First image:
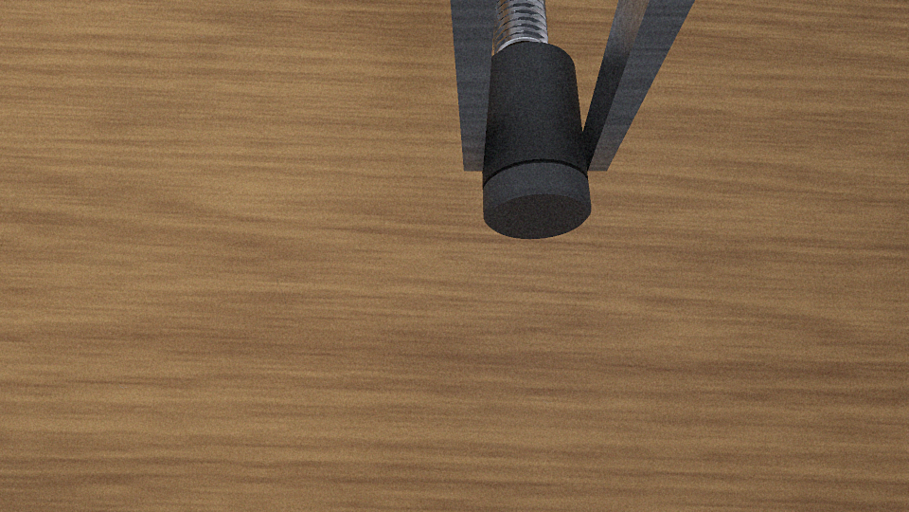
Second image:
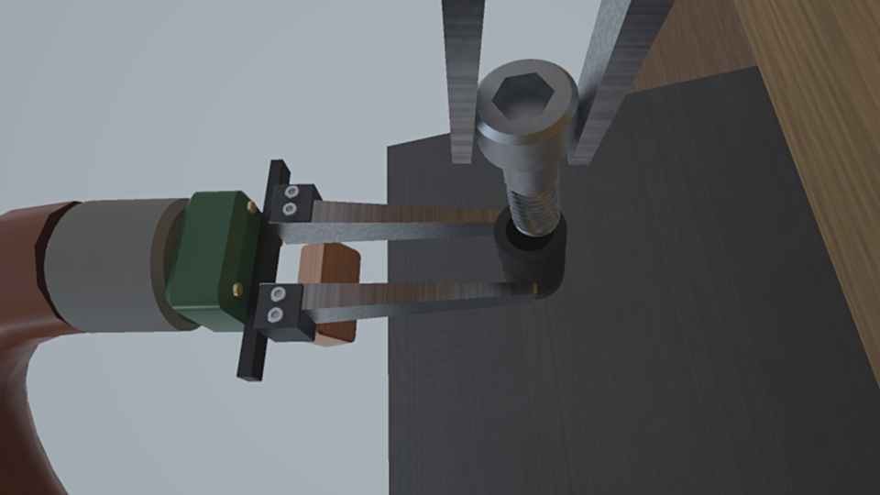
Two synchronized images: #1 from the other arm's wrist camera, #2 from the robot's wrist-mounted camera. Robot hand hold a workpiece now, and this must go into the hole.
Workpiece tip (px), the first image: (521, 60)
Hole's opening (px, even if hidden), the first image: (527, 77)
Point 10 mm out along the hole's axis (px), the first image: (525, 48)
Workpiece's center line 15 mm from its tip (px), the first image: (519, 19)
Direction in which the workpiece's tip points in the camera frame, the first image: [0.00, 0.93, -0.37]
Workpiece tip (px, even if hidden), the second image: (536, 216)
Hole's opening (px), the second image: (529, 229)
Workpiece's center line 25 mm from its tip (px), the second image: (531, 177)
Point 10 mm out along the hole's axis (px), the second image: (528, 216)
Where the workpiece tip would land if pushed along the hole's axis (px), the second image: (536, 227)
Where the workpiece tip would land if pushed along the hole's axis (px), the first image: (523, 83)
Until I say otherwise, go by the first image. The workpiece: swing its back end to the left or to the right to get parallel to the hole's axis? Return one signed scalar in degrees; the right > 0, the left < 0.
0
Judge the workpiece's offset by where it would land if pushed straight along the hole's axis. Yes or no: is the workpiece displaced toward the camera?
No
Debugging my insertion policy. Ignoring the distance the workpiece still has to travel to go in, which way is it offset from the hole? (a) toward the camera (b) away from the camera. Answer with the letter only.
b
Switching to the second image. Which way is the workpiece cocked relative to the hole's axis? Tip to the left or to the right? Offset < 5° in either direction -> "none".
none
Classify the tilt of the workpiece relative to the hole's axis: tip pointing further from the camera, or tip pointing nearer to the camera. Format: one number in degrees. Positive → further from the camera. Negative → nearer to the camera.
0
